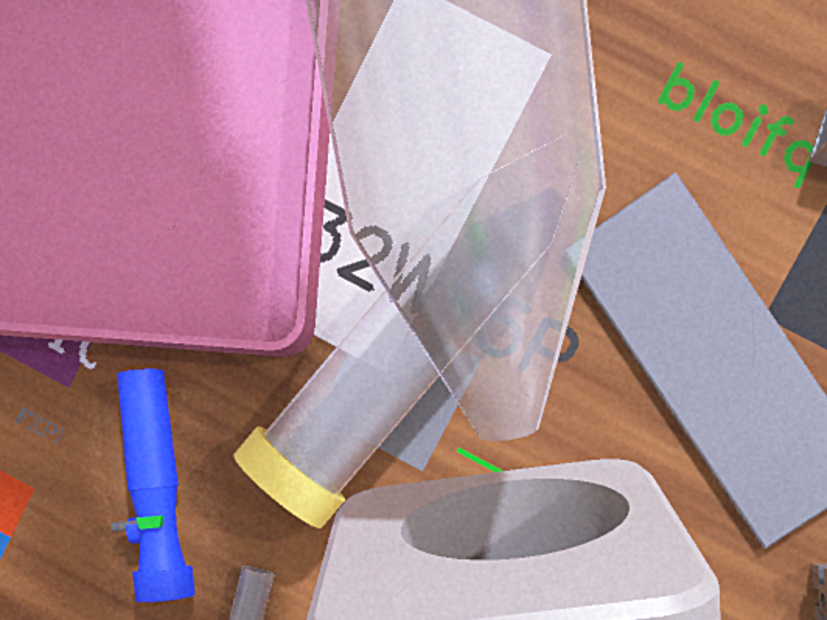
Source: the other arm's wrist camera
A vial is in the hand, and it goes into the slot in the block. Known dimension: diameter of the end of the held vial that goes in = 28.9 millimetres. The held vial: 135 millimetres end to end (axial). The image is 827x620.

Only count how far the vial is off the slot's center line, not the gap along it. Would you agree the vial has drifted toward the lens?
Yes

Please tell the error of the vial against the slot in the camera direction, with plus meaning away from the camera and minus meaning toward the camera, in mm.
-4.6 mm

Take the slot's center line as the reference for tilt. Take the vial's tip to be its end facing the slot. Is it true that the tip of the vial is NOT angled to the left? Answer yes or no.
yes

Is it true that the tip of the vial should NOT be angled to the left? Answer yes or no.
no
